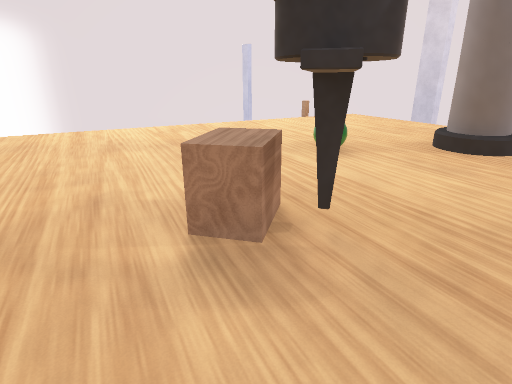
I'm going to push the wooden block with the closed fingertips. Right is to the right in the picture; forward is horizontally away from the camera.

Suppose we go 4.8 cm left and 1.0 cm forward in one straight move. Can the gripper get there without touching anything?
No
